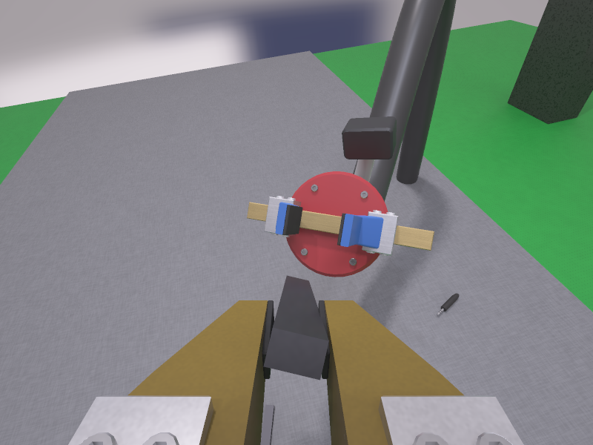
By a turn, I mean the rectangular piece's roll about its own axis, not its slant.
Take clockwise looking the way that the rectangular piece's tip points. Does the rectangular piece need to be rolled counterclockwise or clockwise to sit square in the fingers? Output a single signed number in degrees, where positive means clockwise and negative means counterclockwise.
-13
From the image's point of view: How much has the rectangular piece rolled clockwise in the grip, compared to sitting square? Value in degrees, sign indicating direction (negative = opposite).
13
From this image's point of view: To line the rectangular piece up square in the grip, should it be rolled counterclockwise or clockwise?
Counterclockwise
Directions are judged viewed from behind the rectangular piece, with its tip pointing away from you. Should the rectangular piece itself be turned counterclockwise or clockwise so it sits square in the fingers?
Counterclockwise
